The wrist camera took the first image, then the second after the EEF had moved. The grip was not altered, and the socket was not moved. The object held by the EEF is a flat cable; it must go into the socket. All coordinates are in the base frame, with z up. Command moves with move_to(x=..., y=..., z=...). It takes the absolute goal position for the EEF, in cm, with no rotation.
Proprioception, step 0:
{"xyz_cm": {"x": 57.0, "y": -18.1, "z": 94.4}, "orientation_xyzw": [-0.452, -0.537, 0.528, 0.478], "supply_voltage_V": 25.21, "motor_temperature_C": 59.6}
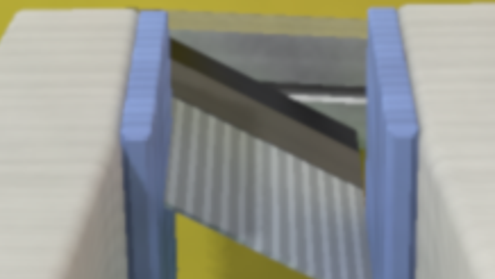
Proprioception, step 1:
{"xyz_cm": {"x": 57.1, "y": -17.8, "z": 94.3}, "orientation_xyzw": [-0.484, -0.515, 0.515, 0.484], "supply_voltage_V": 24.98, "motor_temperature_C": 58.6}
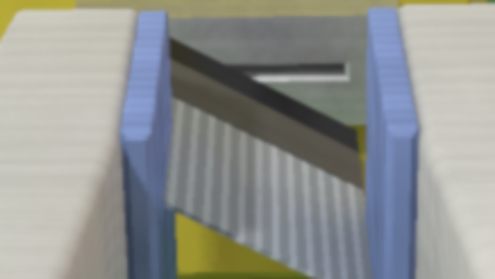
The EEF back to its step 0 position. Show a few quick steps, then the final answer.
Now at {"x": 57.1, "y": -17.8, "z": 94.3}
Move by {"x": -0.1, "y": -0.3, "z": 0.1}
x: 57.1 - 0.1 = 57.0
y: -17.8 - 0.3 = -18.1
z: 94.3 + 0.1 = 94.4
=> move_to(x=57.0, y=-18.1, z=94.4)
